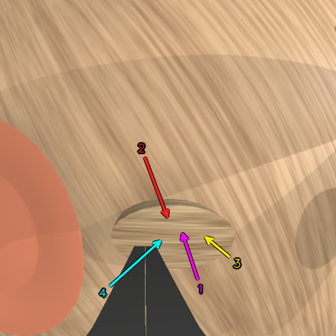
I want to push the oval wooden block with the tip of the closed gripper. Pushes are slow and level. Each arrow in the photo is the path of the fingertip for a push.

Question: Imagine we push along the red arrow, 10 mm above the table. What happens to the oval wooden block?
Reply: It slides along with almost no turn.
